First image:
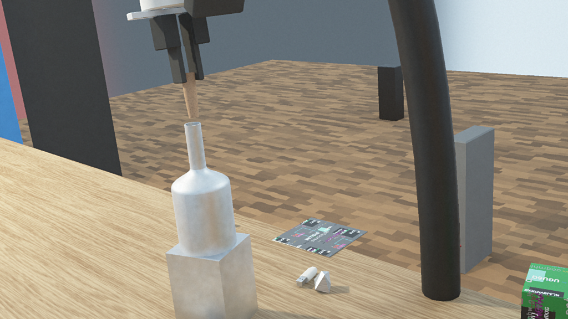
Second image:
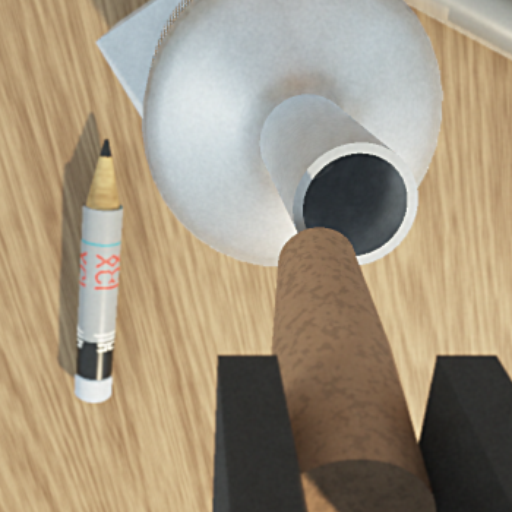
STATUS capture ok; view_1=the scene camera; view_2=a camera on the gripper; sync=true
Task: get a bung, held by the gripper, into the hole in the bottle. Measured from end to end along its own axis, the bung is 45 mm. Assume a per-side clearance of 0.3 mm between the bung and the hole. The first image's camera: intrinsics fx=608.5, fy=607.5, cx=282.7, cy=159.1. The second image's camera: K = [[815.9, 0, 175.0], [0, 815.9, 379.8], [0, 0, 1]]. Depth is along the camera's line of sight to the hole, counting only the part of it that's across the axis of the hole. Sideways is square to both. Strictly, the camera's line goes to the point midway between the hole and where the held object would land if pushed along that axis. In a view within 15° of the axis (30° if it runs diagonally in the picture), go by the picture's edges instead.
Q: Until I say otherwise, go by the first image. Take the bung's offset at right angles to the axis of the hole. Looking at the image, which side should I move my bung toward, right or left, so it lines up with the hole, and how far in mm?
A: Left, 2 mm
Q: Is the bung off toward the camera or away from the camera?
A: away from the camera
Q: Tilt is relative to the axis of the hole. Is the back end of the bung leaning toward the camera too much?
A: No
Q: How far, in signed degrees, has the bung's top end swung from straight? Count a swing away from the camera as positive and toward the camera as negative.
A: +12°
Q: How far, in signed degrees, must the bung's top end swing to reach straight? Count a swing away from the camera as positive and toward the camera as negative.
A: -12°
